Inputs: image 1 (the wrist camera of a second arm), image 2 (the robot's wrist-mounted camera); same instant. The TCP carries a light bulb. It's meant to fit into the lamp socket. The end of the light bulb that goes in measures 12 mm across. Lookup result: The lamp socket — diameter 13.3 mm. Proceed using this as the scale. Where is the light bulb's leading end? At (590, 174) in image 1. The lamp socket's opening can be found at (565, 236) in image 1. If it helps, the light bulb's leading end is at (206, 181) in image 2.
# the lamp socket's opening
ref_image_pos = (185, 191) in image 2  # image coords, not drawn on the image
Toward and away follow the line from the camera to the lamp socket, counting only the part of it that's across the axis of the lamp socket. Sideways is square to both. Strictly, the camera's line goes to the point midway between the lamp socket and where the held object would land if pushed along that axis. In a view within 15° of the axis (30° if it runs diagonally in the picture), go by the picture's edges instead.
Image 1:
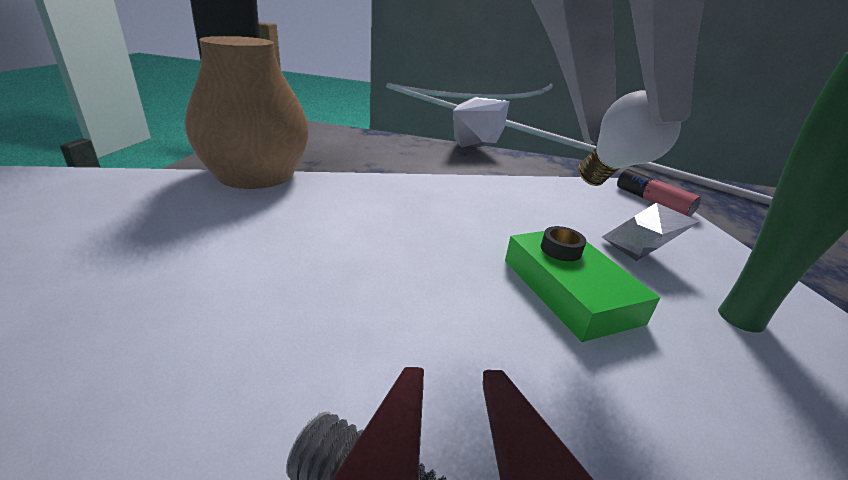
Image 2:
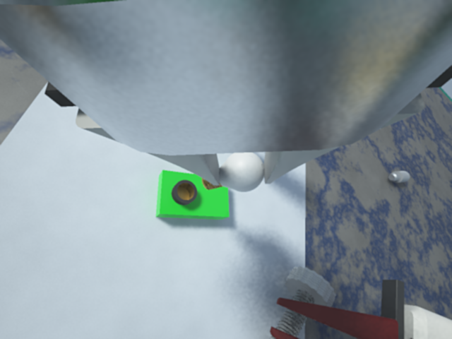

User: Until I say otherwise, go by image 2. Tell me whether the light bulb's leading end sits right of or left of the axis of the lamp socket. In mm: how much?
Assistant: Right, 4.3 mm
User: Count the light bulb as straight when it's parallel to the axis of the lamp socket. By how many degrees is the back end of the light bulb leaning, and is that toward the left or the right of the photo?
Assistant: 31.6°, toward the right.
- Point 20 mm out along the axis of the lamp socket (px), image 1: (577, 195)
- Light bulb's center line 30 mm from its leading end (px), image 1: (646, 121)
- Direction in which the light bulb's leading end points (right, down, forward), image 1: [-0.28, 0.46, 0.84]
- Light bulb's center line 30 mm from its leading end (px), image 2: (248, 169)
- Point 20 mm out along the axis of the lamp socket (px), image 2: (194, 183)
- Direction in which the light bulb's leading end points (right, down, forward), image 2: [-0.85, 0.24, 0.47]
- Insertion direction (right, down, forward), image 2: [-0.45, 0.34, 0.83]
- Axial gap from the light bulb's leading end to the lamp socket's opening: 31.4 mm
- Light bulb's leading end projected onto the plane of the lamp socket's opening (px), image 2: (191, 193)
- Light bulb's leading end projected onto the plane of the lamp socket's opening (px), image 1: (568, 241)
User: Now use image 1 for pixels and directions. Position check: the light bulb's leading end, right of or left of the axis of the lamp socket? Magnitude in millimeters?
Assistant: Right, 2.1 mm
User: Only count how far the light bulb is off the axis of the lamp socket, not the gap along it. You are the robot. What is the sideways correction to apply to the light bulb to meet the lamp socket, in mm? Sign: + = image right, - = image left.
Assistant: -2.1 mm
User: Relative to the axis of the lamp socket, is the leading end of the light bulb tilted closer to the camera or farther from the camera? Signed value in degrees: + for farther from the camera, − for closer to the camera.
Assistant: +22.3
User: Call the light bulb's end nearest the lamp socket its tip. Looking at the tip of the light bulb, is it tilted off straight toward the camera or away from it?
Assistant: Away
